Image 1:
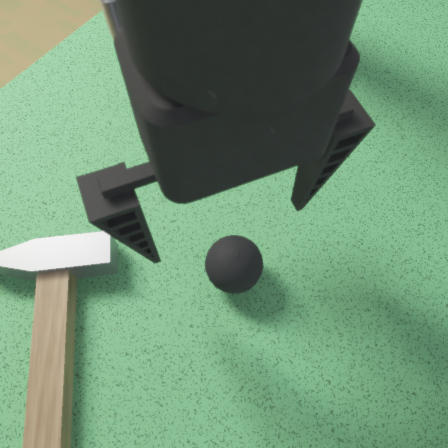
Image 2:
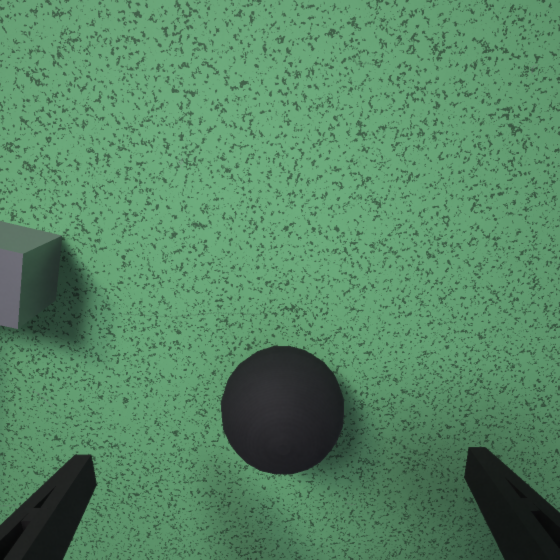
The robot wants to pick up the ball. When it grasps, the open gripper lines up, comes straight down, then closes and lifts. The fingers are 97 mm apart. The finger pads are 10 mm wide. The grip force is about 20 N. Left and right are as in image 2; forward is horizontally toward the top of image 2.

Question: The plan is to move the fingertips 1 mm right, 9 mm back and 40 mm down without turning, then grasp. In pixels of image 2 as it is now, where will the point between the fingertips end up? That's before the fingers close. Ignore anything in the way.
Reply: (282, 406)

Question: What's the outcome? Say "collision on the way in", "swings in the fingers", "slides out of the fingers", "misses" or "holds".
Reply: holds

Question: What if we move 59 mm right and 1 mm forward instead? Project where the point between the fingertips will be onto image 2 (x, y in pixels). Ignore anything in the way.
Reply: (506, 461)

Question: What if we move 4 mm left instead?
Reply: (265, 466)

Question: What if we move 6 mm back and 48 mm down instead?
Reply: (279, 386)

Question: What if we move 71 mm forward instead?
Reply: (280, 191)

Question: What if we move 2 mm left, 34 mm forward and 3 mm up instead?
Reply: (270, 355)

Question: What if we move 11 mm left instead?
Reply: (239, 466)

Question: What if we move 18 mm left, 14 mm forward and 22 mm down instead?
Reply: (219, 374)

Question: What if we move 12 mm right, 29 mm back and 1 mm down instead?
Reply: (323, 547)
